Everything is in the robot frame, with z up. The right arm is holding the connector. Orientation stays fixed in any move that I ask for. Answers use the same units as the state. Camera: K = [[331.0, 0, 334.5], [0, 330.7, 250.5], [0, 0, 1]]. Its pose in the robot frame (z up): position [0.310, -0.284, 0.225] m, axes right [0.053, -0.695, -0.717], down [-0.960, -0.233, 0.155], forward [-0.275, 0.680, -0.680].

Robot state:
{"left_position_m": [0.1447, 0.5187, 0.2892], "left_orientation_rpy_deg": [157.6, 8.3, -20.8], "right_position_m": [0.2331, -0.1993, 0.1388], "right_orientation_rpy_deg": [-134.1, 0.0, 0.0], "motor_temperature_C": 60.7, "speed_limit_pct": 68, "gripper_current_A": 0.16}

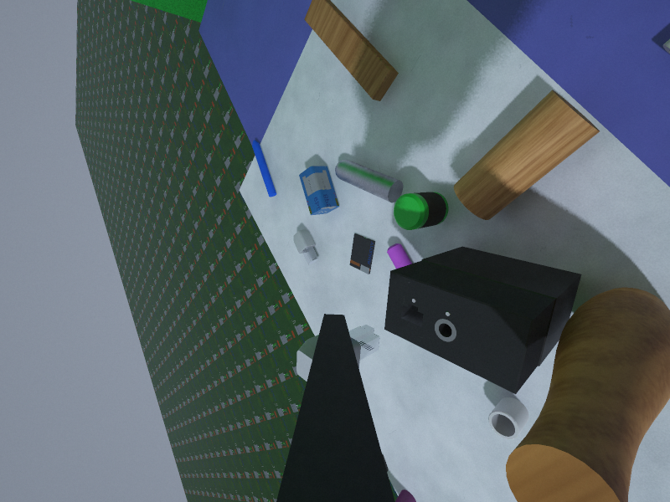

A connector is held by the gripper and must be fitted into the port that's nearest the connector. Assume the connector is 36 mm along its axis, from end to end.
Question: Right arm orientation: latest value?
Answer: [-134.1, 0.0, 0.0]
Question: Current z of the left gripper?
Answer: 0.2892 m
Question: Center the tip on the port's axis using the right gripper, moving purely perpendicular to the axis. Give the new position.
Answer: [0.2331, -0.1995, 0.1388]
